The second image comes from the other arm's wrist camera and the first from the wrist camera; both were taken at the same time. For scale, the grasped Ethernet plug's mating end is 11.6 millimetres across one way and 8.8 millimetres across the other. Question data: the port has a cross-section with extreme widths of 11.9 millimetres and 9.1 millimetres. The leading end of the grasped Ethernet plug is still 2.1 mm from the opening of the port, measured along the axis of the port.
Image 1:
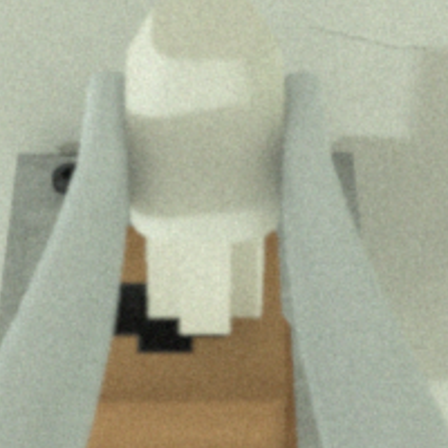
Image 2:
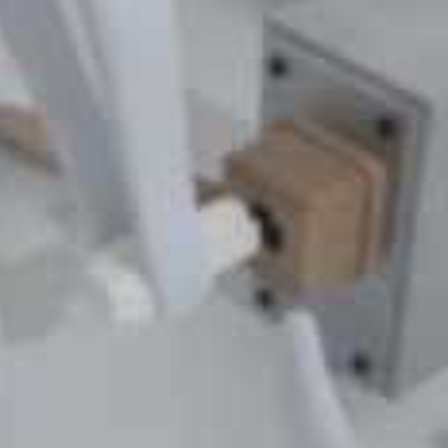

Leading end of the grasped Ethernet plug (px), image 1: (205, 293)
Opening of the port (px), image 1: (165, 309)
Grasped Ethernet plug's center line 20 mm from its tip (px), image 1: (205, 157)
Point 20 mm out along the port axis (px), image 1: (162, 174)
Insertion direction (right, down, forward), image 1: [0.00, 0.77, 0.64]
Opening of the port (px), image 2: (261, 228)
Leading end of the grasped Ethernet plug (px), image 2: (239, 224)
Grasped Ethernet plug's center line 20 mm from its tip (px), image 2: (164, 263)
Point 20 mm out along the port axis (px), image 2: (186, 268)
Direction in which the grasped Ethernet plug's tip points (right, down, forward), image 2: [0.77, -0.40, 0.49]
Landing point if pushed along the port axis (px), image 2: (247, 220)
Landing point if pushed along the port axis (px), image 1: (205, 307)

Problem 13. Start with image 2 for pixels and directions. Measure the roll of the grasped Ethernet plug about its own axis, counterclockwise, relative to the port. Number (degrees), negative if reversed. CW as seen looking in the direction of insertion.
0

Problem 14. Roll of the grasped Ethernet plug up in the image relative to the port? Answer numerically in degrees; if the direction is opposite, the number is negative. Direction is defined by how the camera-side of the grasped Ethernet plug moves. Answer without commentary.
0

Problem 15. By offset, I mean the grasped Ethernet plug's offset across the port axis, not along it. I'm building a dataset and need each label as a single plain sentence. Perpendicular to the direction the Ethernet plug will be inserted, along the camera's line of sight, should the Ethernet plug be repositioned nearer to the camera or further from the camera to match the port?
It should be repositioned nearer to the camera.

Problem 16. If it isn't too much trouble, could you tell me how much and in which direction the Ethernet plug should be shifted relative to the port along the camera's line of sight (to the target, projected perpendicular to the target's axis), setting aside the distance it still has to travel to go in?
3.1 mm toward the camera
